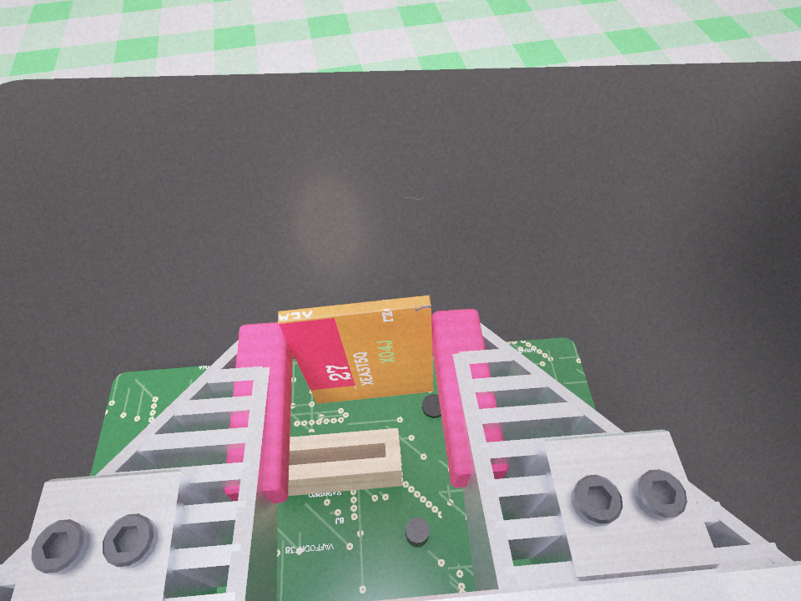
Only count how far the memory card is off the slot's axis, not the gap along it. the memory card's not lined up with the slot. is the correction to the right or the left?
to the left
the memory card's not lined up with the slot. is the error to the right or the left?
to the right
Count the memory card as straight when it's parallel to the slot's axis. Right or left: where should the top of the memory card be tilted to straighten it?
right
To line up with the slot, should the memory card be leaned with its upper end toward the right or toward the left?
Its upper end should be leaned toward the right.
